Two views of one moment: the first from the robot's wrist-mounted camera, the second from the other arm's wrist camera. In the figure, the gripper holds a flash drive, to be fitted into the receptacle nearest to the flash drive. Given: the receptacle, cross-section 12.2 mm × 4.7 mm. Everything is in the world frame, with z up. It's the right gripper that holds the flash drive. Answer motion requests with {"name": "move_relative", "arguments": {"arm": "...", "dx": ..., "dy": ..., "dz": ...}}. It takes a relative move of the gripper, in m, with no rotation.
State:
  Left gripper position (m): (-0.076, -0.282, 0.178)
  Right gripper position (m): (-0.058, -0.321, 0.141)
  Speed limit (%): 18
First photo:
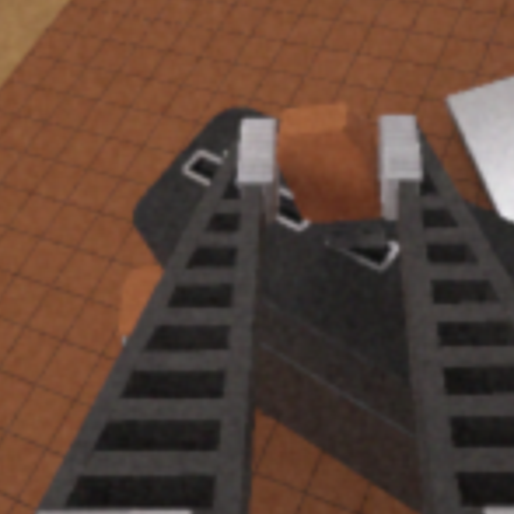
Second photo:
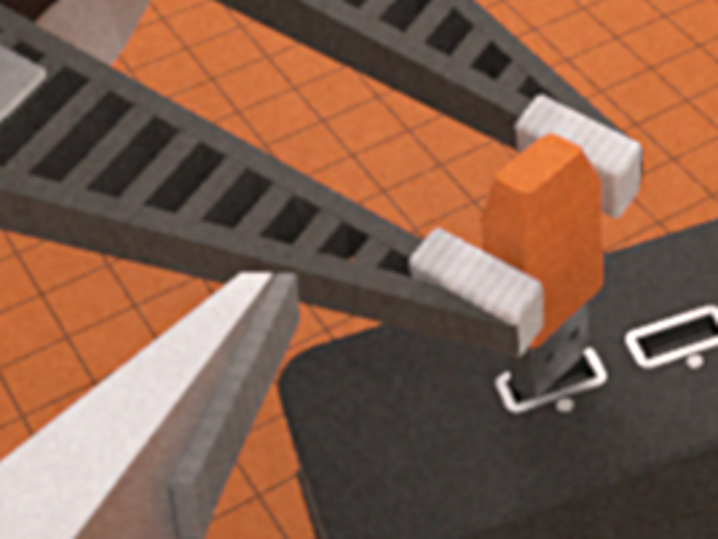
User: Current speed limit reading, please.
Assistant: 18%

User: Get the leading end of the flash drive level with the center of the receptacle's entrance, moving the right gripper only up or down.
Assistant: {"name": "move_relative", "arguments": {"arm": "right", "dx": 0.000, "dy": 0.000, "dz": -0.002}}

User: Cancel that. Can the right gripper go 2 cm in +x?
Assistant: {"name": "move_relative", "arguments": {"arm": "right", "dx": 0.020, "dy": 0.000, "dz": 0.000}}
